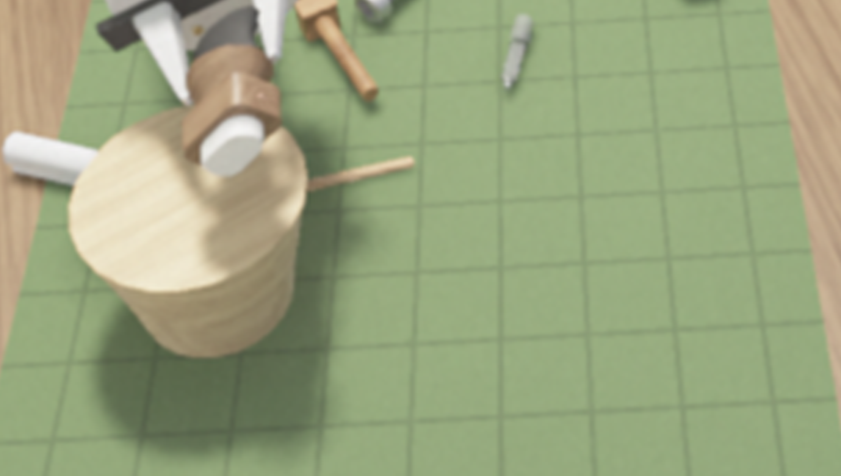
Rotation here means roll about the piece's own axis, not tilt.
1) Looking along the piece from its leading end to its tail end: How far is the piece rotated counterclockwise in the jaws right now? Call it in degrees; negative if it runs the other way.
28
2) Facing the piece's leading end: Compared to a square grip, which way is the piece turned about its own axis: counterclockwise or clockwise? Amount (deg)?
28° counterclockwise
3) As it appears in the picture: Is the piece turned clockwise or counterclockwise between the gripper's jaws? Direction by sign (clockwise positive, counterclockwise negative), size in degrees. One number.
-28
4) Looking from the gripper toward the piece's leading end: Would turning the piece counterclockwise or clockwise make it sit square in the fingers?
counterclockwise
